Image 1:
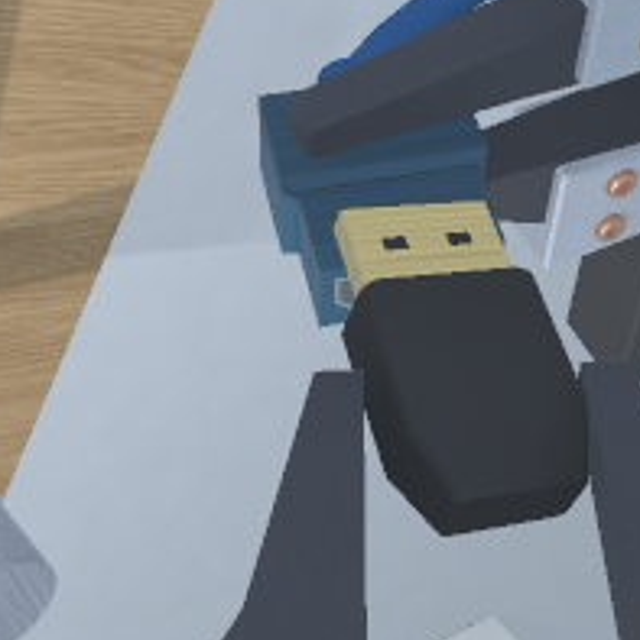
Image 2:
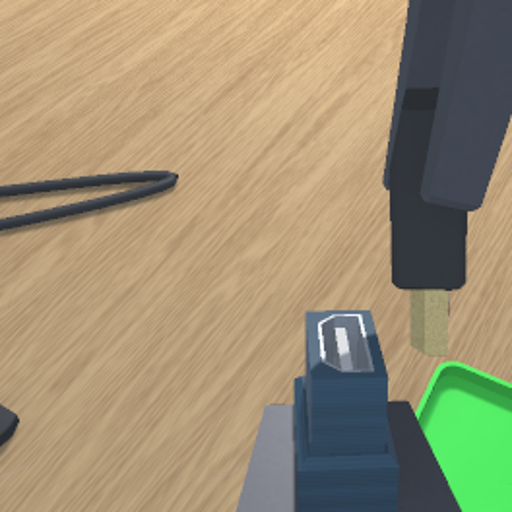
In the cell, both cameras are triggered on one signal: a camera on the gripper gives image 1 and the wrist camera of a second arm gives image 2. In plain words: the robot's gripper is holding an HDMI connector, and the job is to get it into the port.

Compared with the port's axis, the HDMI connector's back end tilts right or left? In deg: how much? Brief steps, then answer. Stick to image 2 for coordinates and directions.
Tip at [430, 328]
20 mm back along its center line: [430, 176]
If it were straight, that would be at [440, 174]
The difference has a component of 10.5 px left
At about 8.57 px/mm, that's 10.5 / 8.57 = 1.2 mm
Its back end leans asin(1.2 / 20) = 3° that way, so its tip points right
Answer: 3° left
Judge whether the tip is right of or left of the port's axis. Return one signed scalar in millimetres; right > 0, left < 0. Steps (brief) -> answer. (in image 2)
Tip at [430, 328], port at [343, 341]
Gap along the axis ≈ 0.9 mm
Pushed straight in, it lands at [429, 334]
Its miss has a component of 86.0 px right
Scale that way ≈ 8.01 px/mm
Offset = 86.0 / 8.01 = 10.7 mm
Answer: 10.7
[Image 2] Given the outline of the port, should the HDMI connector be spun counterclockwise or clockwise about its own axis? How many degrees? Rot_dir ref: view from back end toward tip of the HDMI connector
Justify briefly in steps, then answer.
Across its tip, its midline runs from [412, 327] to [448, 328]
Matched to the port, that would run from [412, 329] to [447, 326]
So it's rolled about 12° clockwise
Answer: 12° counterclockwise
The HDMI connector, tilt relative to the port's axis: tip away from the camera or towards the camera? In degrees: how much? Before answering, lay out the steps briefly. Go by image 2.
If it were straight, the HDMI connector would be seen about 64° from end-on
It's seen about 62° from end-on
Its back end leans 64 - 62 = 2° towards the camera, so its tip points away from the camera
Answer: 2° away
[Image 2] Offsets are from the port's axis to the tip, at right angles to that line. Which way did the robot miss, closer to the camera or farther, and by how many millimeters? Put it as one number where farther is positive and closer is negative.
+3.1 mm
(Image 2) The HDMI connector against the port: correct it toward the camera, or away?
toward the camera
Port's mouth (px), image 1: [411, 283]
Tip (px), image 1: [406, 219]
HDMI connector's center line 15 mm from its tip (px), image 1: [457, 357]
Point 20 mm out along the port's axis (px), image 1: [470, 459]
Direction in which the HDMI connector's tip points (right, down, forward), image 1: [-0.32, -0.74, 0.59]
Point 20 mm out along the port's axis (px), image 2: [347, 184]
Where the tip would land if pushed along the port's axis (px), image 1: [404, 211]
